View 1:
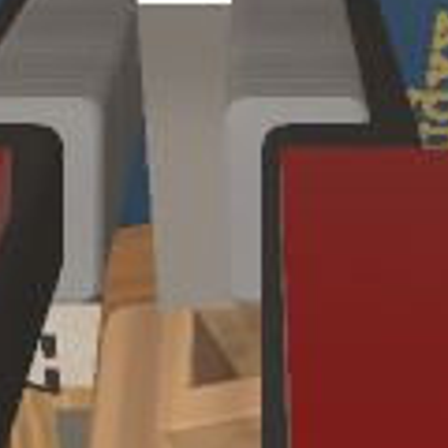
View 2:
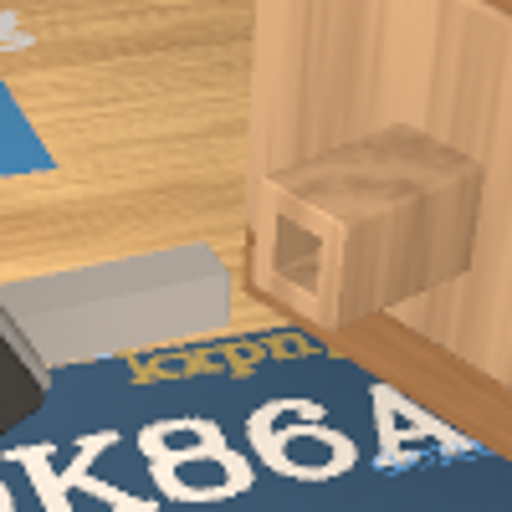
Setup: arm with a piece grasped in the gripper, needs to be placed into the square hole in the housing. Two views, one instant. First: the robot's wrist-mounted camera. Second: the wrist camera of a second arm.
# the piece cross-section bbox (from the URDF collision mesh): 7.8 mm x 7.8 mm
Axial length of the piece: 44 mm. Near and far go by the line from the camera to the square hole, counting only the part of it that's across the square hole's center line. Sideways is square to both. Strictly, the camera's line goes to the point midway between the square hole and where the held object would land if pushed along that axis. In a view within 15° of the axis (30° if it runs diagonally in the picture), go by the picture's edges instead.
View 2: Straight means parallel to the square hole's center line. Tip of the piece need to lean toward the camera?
No

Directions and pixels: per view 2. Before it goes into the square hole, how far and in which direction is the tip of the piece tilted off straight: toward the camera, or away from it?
15.7° toward the camera

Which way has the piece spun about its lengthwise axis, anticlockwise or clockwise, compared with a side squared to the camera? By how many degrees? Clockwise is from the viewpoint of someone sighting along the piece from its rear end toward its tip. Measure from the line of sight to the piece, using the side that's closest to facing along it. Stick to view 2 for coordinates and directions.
Unclear from this view: probably between 57.0° clockwise and 25.0° clockwise. I'd look again from closer, or from another side.

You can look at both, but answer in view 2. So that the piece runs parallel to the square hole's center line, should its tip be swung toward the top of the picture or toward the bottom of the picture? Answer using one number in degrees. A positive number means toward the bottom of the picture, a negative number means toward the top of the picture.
-10.1

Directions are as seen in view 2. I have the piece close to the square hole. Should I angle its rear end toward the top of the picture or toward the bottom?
Bottom

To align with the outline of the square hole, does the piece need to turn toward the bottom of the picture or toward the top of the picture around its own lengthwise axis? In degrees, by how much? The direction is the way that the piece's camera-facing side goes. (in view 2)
0.3° up

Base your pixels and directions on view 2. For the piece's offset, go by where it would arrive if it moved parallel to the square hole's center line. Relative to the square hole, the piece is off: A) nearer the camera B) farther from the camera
B
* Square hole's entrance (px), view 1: [228, 337]
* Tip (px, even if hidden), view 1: [199, 274]
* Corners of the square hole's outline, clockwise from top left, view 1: [193, 305], [264, 291], [265, 371], [190, 385]
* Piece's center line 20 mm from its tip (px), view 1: [194, 146]
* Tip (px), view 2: [219, 283]
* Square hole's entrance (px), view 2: [295, 256]
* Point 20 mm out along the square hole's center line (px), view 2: [175, 307]
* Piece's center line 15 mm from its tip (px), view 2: [107, 307]
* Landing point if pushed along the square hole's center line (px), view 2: [289, 253]
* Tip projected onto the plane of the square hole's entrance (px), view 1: [237, 334]

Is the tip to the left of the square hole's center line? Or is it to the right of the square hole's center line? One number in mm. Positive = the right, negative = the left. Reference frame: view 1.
0.9
